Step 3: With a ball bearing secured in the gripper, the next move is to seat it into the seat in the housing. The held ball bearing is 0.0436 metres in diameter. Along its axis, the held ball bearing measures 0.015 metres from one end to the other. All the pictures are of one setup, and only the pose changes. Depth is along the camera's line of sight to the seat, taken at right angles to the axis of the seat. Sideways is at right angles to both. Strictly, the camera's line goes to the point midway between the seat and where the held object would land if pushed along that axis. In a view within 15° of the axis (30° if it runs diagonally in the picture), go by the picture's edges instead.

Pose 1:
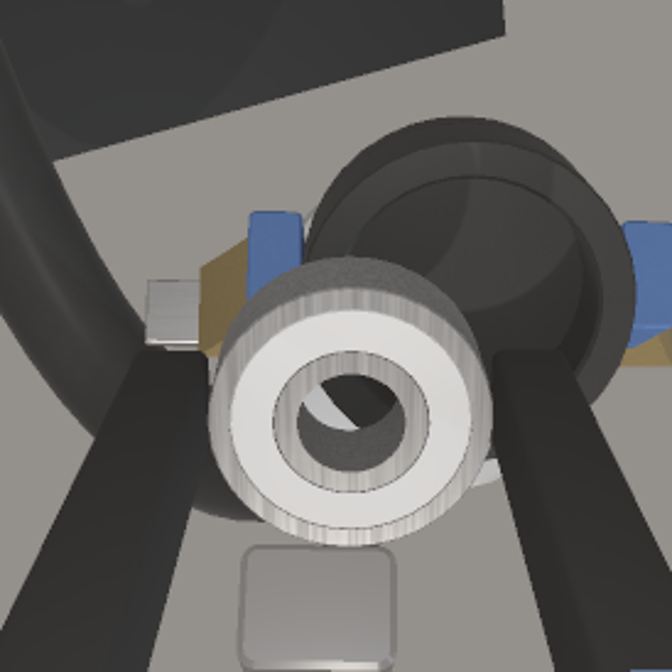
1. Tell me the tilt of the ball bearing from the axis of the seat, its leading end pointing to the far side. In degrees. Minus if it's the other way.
-1

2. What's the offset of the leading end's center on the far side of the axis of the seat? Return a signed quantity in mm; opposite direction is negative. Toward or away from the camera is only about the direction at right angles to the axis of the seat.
7
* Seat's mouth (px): [467, 310]
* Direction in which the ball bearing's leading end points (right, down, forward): [-0.04, -0.41, 0.91]
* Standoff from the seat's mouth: 9 mm

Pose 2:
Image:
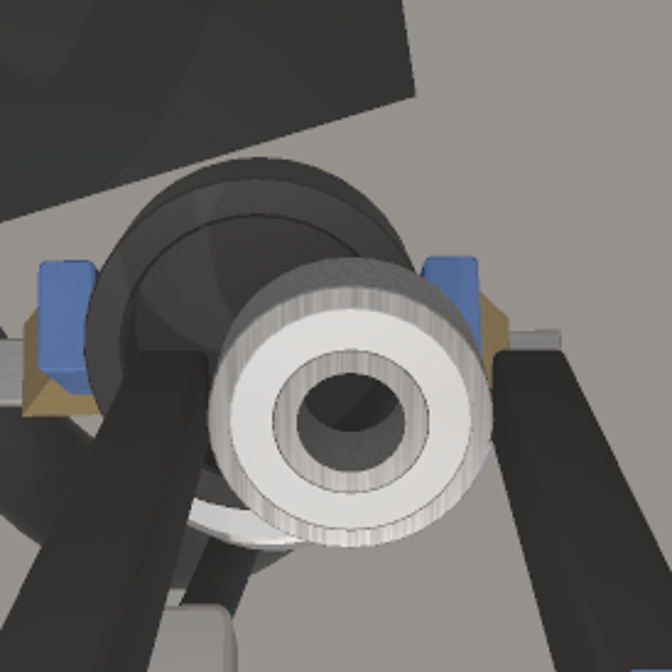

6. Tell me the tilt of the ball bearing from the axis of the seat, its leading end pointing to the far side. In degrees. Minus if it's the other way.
-3

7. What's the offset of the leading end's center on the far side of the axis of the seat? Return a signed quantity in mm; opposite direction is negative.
6
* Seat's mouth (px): [260, 352]
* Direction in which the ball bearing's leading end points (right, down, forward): [-0.02, -0.39, 0.92]
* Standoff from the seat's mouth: 2 mm

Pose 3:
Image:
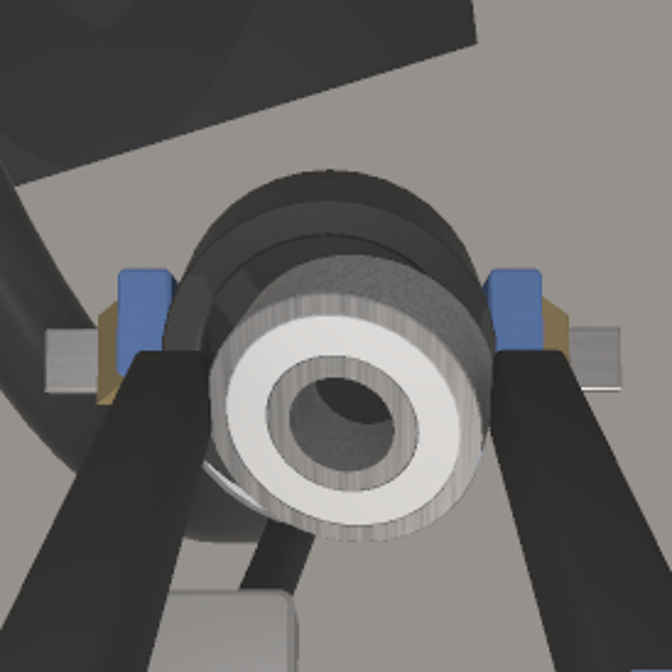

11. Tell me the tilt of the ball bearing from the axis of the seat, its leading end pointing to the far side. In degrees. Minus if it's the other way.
-6

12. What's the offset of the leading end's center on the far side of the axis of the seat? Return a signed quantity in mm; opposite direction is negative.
0
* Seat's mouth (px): [330, 365]
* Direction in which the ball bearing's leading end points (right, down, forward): [0.20, -0.48, 0.85]
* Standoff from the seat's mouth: 8 mm

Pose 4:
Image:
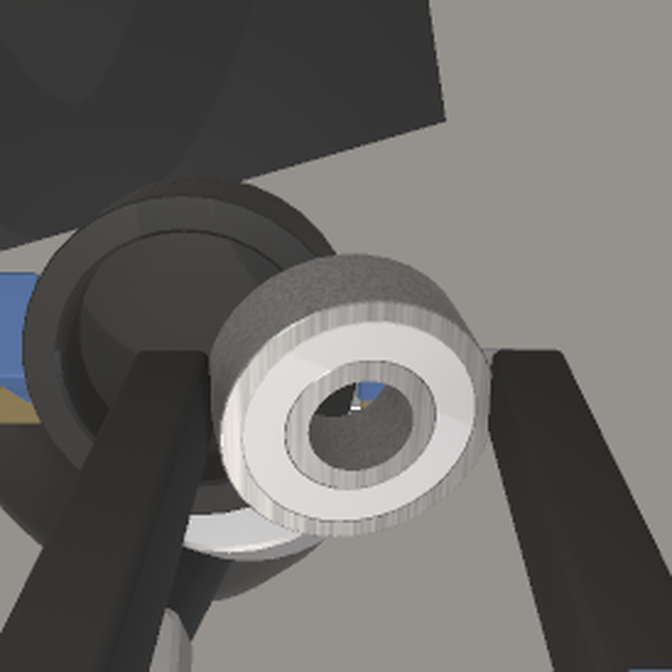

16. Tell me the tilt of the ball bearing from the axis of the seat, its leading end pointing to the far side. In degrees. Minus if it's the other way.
-12

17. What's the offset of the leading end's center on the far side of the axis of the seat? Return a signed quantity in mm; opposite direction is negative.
-7
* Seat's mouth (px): [190, 362]
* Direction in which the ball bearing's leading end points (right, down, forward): [-0.24, -0.55, 0.80]
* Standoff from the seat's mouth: 9 mm

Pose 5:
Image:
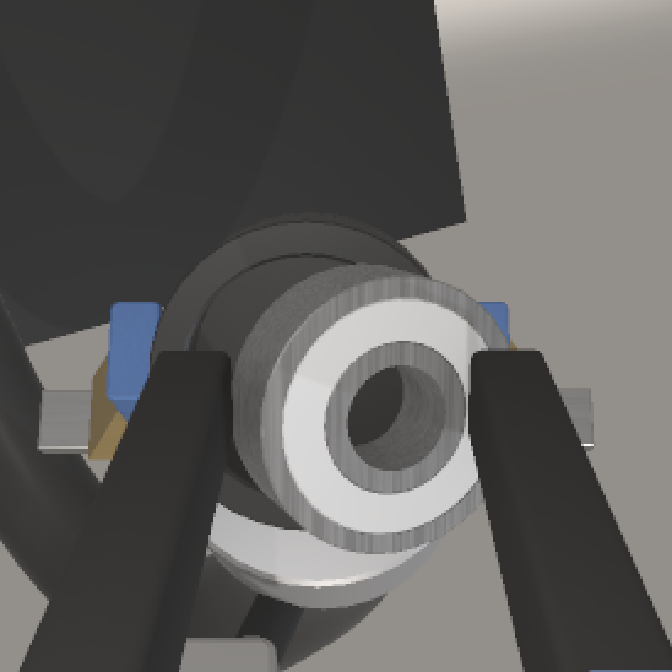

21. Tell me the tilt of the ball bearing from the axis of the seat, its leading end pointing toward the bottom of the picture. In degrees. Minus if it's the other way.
-1

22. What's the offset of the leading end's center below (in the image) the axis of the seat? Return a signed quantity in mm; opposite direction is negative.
-1
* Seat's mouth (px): [308, 380]
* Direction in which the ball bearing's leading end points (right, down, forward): [-0.41, -0.22, 0.88]

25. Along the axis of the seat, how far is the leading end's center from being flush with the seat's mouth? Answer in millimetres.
Unclear from nearly end-on: about 15 to 36 mm. A look from the side would settle it.

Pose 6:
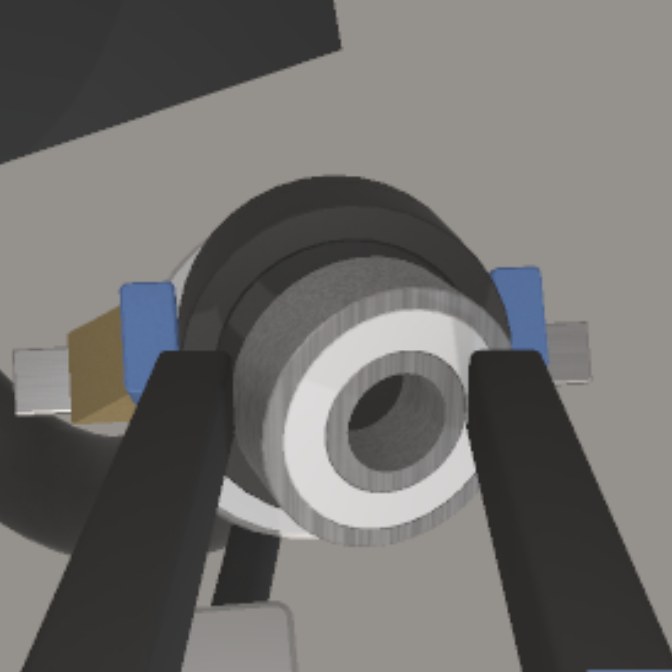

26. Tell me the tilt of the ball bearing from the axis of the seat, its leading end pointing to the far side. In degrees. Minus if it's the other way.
-8

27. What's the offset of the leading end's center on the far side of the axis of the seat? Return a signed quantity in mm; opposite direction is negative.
0
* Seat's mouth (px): [349, 370]
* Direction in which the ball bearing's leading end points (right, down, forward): [-0.41, -0.40, 0.82]
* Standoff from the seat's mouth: 8 mm

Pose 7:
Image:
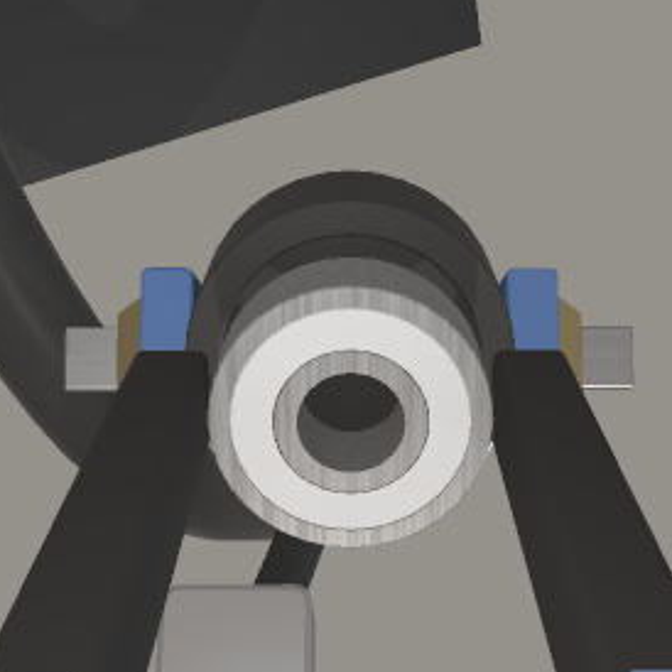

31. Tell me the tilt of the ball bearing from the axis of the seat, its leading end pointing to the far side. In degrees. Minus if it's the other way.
0

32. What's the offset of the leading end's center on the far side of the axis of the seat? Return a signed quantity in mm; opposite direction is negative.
0
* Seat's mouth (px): [350, 362]
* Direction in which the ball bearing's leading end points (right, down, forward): [-0.02, -0.39, 0.92]
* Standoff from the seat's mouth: 11 mm

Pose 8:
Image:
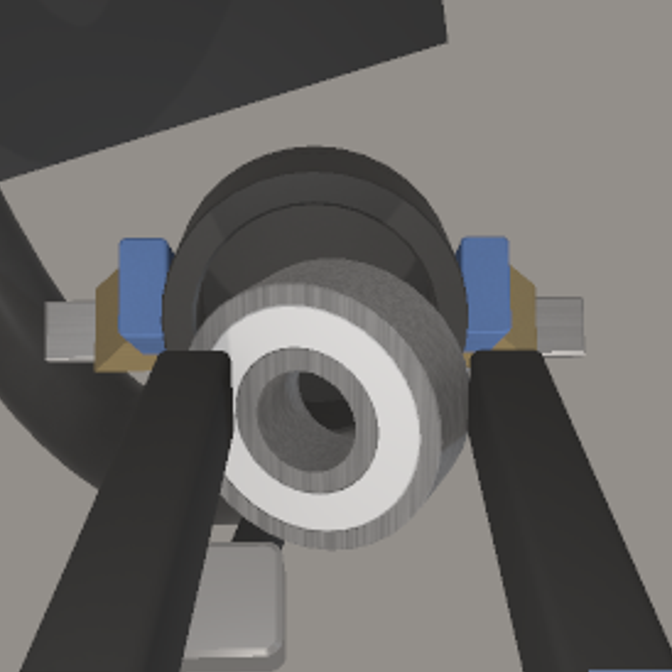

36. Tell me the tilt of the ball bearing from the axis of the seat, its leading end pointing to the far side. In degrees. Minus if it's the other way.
1

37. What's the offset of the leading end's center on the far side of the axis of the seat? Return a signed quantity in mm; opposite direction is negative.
2
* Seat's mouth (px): [315, 323]
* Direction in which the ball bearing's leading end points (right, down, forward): [0.36, -0.35, 0.87]
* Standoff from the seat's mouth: 28 mm
